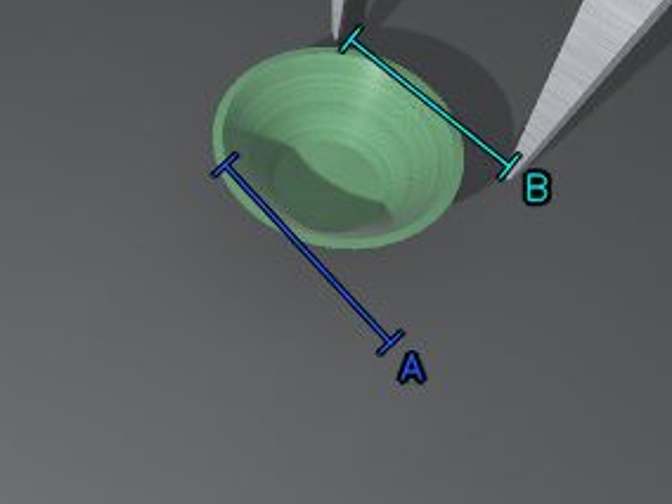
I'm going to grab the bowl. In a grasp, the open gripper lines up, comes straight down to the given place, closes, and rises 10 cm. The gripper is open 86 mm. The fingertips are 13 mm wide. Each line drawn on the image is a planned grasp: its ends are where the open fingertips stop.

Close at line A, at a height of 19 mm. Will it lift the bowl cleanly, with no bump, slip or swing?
No.
